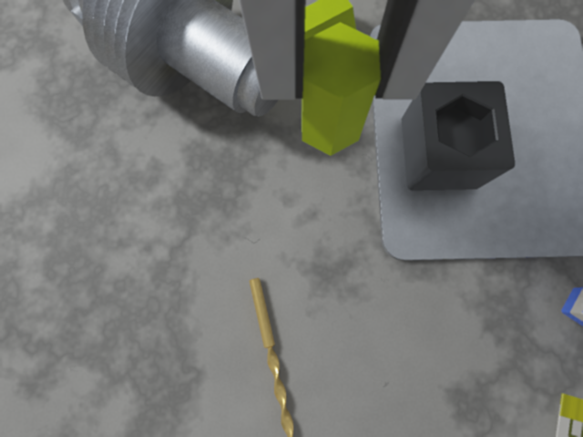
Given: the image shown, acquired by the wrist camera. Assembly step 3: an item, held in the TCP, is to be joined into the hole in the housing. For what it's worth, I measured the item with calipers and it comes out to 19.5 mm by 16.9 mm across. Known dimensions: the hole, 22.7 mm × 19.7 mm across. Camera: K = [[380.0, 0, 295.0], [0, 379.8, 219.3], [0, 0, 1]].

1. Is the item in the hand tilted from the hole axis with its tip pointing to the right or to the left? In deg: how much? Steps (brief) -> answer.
Tip at (329, 125)
30 mm back along its center line: (340, 62)
If it were straight, that would be at (341, 67)
The difference has a component of 0.7 px to the left
At about 4.45 px/mm, that's 0.7 / 4.45 = 0.2 mm
Its top leans asin(0.2 / 30) = 0° that way
Answer: 0°
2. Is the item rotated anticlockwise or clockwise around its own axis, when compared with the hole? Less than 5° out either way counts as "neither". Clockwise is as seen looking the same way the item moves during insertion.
neither
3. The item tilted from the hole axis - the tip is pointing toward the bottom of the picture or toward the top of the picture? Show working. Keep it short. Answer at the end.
Tip at (329, 125)
30 mm back along its center line: (340, 62)
If it were straight, that would be at (341, 67)
The difference has a component of 4.8 px toward the top of the picture
At about 4.01 px/mm, that's 4.8 / 4.01 = 1.2 mm
Its top leans asin(1.2 / 30) = 2° that way, so its tip points toward the bottom of the picture
Answer: Down
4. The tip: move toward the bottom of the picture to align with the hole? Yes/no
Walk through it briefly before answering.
Tip at (329, 125), hole at (466, 124)
Gap along the axis ≈ 17.2 mm
Pushed straight in, it lands at (325, 147)
Its miss has a component of 22.7 px toward the bottom of the picture
Scale that way ≈ 2.7 px/mm
Offset = 22.7 / 2.7 = 8.4 mm
Answer: No
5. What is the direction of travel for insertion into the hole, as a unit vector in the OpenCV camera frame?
[0.00, 0.20, 0.98]
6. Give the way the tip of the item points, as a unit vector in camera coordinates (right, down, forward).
[0.01, 0.23, 0.97]
